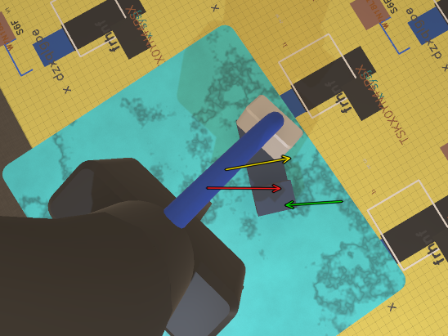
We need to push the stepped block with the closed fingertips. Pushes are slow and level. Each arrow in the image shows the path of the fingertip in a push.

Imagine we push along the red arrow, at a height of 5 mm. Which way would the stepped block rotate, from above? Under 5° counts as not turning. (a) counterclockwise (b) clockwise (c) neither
a
